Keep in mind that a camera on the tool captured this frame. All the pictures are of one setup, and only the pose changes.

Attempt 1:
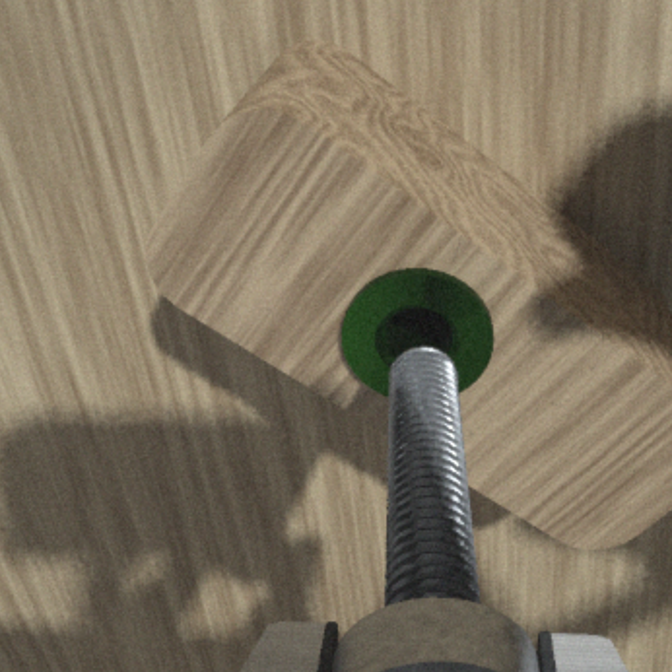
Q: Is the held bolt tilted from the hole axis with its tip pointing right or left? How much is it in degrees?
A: left, 3 degrees

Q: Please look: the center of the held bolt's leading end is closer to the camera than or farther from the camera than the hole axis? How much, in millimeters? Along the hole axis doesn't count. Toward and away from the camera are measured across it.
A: closer, 1.4 mm

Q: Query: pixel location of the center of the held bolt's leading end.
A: (423, 373)

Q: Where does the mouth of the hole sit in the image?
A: (417, 341)

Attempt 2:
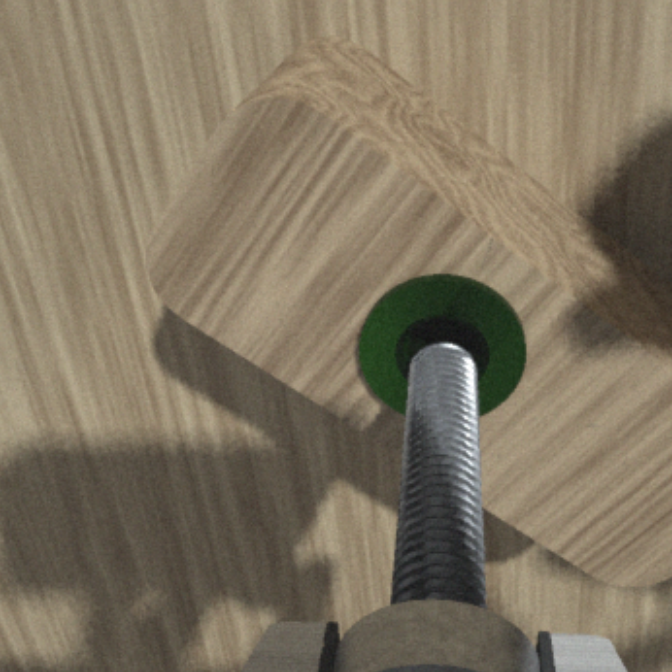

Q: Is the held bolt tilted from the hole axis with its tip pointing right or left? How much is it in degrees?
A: 0 degrees

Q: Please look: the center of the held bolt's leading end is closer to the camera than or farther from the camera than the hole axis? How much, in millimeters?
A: farther, 2.1 mm

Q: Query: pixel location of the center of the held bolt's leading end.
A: (443, 369)

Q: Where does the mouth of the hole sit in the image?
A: (442, 355)

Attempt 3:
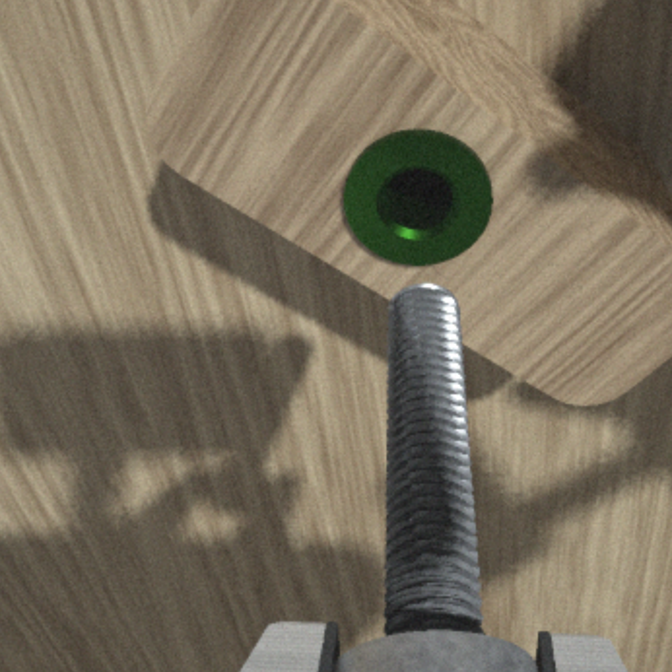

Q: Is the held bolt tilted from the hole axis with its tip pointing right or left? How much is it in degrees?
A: left, 2 degrees

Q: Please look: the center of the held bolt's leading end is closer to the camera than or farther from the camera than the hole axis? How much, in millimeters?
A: farther, 1.2 mm

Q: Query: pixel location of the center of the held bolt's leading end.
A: (423, 307)

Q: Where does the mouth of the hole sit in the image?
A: (418, 203)

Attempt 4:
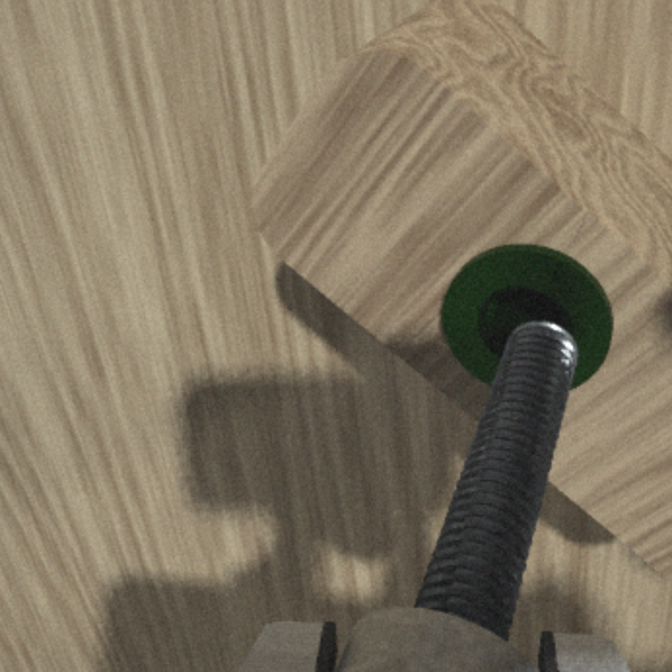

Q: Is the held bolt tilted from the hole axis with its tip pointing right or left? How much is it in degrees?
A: 0 degrees

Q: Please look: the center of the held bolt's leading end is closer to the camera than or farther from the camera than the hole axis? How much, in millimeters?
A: farther, 0.5 mm

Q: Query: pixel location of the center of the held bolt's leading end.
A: (543, 347)

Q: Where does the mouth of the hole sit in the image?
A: (524, 327)

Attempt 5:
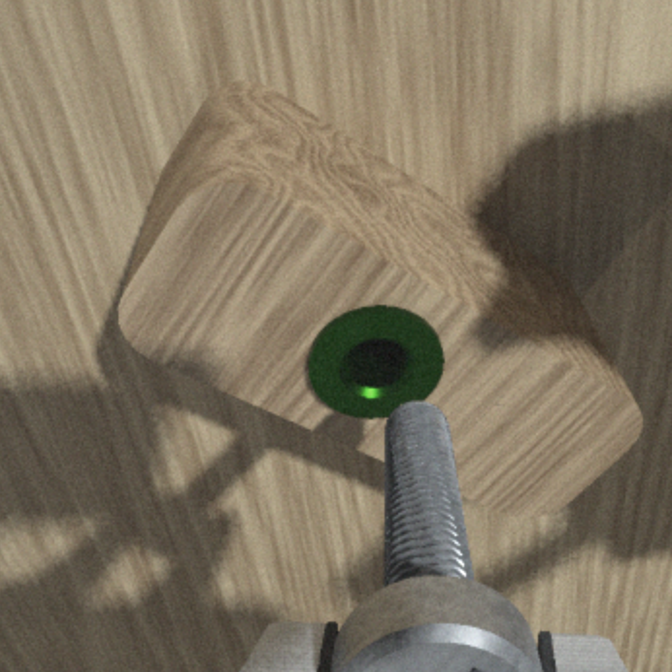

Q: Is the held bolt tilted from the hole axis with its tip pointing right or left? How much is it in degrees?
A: right, 3 degrees

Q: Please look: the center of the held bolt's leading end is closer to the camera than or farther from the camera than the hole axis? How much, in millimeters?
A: closer, 5.3 mm

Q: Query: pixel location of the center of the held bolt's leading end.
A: (417, 429)

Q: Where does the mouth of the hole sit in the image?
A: (377, 368)

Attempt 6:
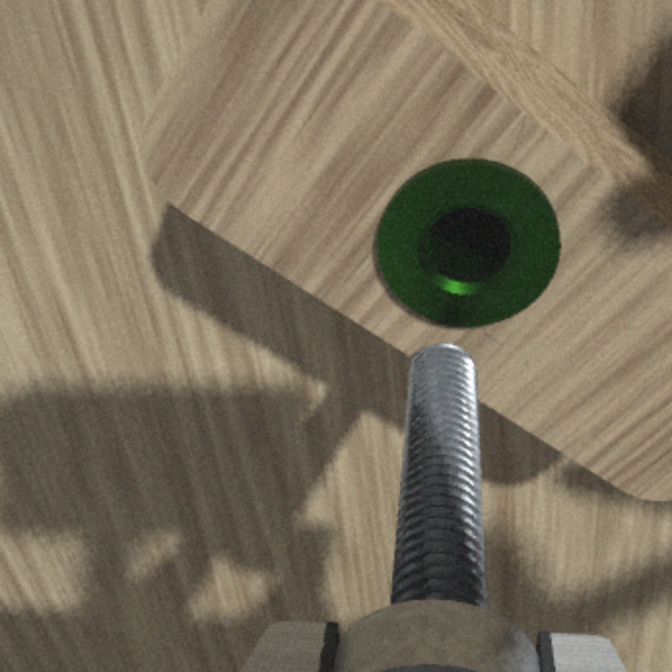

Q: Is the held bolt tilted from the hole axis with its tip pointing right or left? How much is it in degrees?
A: 0 degrees

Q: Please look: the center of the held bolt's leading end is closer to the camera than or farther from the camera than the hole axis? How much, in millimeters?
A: farther, 19.5 mm

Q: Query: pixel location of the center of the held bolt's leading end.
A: (443, 369)

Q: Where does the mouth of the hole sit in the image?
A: (468, 250)

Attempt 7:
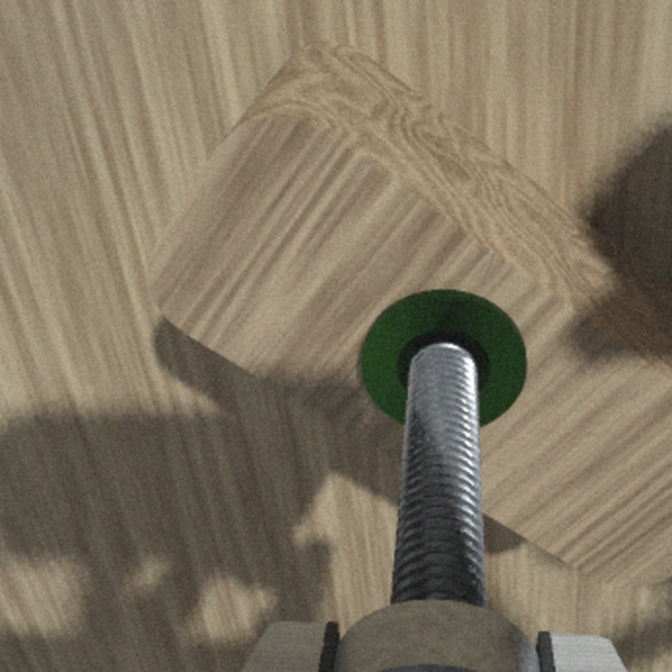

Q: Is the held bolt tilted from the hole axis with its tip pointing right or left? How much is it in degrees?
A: 0 degrees

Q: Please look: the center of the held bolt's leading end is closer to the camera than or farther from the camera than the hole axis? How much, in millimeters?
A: 0.0 mm

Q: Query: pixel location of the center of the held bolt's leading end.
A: (443, 369)

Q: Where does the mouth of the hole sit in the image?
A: (443, 368)

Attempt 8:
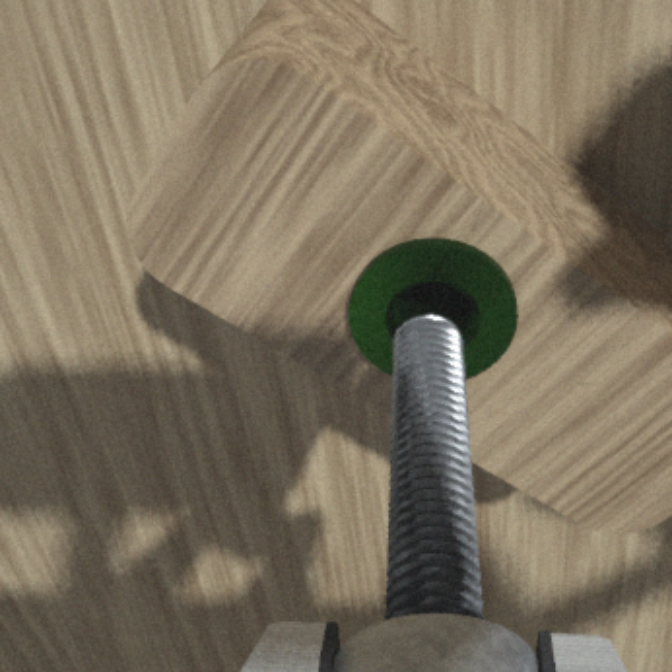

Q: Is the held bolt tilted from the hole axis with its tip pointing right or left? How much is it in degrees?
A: left, 1 degree

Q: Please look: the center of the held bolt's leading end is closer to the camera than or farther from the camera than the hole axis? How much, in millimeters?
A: farther, 1.9 mm

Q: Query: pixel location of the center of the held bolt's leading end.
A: (428, 340)

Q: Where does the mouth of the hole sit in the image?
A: (433, 319)
